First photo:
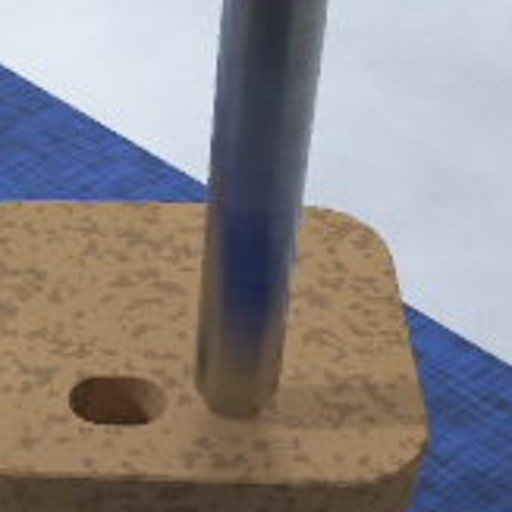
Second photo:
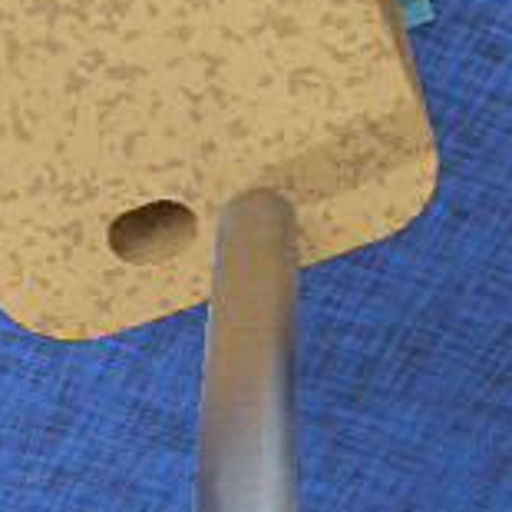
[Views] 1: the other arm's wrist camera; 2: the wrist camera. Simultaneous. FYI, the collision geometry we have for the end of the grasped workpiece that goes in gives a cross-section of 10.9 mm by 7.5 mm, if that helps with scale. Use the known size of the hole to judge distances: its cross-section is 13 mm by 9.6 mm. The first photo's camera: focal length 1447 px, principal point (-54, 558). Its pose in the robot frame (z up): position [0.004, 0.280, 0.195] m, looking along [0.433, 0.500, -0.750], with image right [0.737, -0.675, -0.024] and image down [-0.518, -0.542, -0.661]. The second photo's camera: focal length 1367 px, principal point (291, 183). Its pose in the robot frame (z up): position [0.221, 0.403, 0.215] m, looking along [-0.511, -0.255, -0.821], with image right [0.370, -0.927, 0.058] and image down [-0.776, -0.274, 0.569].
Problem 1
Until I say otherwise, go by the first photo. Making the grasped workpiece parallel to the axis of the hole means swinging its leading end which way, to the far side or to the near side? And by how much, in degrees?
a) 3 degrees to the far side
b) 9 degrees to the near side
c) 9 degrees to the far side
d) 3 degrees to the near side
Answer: a
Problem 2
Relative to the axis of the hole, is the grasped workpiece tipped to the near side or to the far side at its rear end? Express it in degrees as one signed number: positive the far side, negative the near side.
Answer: 3
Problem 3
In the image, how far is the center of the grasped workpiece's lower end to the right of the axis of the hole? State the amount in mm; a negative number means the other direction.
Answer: 15
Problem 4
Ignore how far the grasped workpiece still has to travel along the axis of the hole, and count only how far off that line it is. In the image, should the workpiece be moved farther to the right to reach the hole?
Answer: No
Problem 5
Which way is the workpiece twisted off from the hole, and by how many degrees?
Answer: Clockwise, 12°
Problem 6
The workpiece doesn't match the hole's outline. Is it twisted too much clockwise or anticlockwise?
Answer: clockwise
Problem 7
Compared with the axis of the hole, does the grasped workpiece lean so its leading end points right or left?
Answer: right
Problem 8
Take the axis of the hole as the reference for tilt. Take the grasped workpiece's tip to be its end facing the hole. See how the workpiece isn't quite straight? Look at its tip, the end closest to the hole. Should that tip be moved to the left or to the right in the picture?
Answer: Left
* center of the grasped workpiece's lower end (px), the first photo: (232, 406)
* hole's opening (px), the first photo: (117, 400)
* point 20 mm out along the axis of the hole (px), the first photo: (128, 277)
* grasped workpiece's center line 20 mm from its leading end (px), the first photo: (246, 277)
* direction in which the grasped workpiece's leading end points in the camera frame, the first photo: [0.06, 0.70, 0.71]
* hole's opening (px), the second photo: (153, 233)
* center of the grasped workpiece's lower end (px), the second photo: (257, 203)
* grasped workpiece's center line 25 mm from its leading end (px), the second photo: (253, 320)
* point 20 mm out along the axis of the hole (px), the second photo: (149, 330)
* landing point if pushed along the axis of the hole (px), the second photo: (257, 201)
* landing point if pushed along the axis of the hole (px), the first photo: (232, 408)
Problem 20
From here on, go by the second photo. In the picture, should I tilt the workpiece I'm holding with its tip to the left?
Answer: Yes
